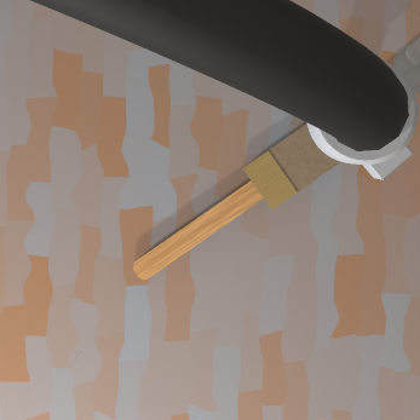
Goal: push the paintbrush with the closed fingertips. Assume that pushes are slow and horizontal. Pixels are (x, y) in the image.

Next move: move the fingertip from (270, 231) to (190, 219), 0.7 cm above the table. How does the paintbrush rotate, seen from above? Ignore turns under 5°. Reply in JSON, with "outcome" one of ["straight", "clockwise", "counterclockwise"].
{"outcome": "clockwise"}
